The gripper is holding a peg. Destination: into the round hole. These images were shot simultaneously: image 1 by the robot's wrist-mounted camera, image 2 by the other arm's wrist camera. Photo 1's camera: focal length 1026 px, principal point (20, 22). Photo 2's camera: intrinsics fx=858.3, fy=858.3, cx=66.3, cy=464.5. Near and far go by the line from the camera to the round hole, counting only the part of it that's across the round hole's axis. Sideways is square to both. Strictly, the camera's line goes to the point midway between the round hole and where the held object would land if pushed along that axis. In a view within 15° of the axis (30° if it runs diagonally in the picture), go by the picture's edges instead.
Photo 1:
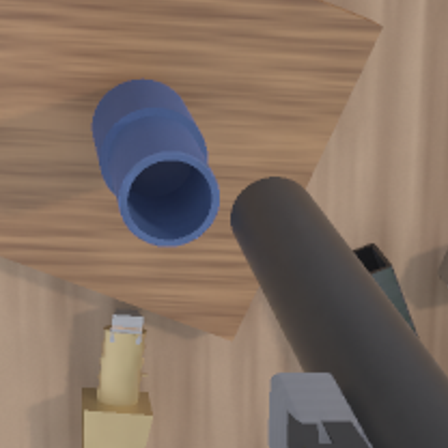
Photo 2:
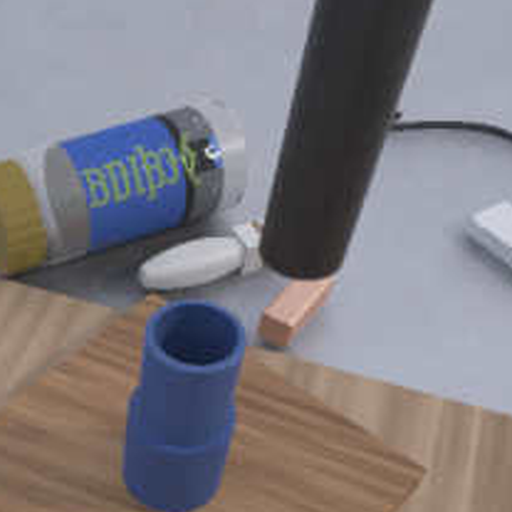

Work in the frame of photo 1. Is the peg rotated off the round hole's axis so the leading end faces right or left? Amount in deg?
0°

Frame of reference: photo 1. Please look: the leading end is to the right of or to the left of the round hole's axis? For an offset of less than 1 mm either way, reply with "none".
right

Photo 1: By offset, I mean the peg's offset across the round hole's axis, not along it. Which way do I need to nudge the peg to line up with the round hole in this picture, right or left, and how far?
Left, 16.8 mm
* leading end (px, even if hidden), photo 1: (272, 215)
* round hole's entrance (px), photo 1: (169, 200)
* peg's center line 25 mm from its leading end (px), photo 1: (308, 274)
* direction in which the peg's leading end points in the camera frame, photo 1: [0.00, -0.21, 0.98]
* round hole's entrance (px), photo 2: (195, 333)
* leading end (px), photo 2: (300, 254)
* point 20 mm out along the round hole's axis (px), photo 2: (208, 260)
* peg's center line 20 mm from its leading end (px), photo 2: (326, 162)
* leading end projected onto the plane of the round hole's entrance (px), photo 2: (276, 336)
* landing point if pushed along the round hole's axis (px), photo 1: (246, 174)
